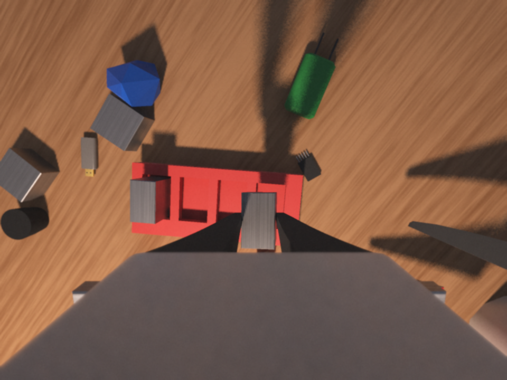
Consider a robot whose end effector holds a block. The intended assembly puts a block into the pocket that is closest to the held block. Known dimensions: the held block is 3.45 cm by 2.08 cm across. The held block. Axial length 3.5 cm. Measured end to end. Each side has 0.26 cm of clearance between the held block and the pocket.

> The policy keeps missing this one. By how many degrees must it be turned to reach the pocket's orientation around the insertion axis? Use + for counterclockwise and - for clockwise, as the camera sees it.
-4°
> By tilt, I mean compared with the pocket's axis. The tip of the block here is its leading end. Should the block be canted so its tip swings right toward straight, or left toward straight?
Left
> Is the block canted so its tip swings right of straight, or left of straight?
Right
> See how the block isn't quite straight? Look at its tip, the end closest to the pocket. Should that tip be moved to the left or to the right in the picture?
Left
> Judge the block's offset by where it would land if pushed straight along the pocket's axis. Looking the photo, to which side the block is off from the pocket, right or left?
Left
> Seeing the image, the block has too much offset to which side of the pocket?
The left
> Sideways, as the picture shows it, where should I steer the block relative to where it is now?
Further right
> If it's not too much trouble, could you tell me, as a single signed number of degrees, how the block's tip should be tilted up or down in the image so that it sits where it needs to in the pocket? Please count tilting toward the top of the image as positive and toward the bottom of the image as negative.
+7°
